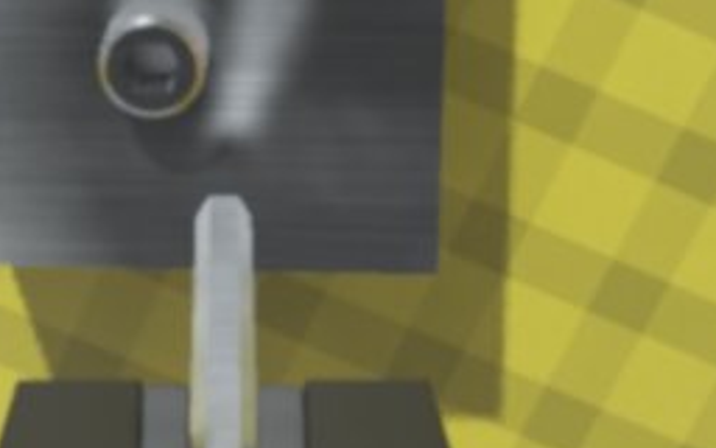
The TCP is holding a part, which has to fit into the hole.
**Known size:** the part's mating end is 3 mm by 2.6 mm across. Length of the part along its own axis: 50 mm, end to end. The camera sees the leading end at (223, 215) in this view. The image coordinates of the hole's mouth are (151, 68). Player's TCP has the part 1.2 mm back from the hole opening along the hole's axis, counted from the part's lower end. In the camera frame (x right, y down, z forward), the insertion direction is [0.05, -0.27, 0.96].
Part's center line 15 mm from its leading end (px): (223, 337)
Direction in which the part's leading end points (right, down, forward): [0.00, -0.27, 0.96]
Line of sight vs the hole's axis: 20°
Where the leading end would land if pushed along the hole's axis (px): (224, 207)
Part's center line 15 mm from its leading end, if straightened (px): (207, 336)
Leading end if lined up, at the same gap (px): (149, 76)

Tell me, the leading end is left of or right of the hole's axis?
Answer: Right

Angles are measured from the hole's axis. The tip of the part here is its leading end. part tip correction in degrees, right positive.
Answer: 3

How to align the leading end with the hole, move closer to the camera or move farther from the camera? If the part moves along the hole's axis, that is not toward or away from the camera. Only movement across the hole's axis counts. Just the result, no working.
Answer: Closer

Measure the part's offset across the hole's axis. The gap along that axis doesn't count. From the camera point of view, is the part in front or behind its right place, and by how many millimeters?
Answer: Behind, 7 mm
